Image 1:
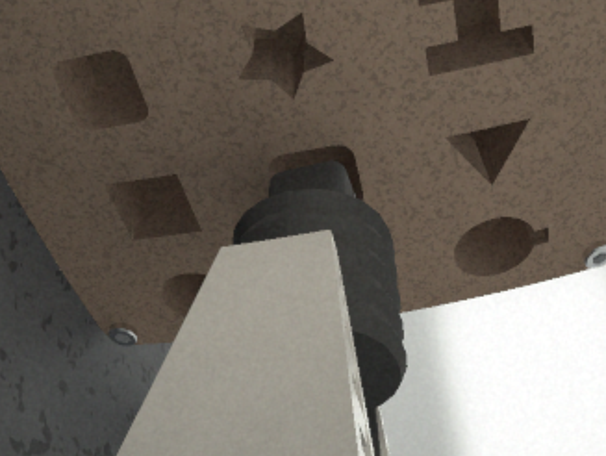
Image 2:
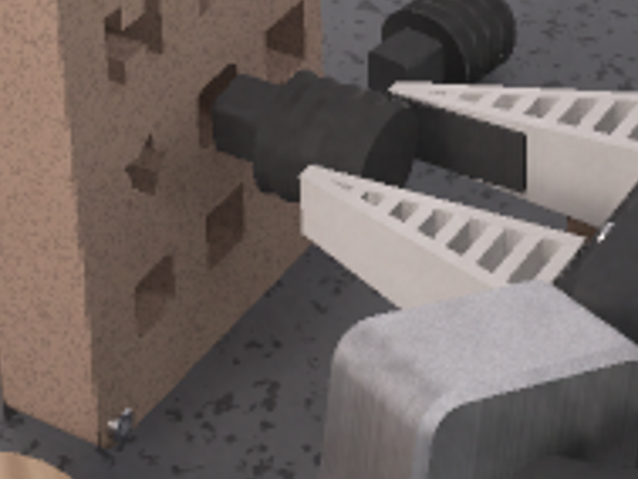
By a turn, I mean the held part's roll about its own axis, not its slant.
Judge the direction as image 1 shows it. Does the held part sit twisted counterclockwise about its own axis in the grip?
Yes

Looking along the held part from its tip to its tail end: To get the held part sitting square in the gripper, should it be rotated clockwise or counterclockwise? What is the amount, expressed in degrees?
5° counterclockwise

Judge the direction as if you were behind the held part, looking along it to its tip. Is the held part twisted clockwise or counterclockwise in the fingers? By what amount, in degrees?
5° counterclockwise
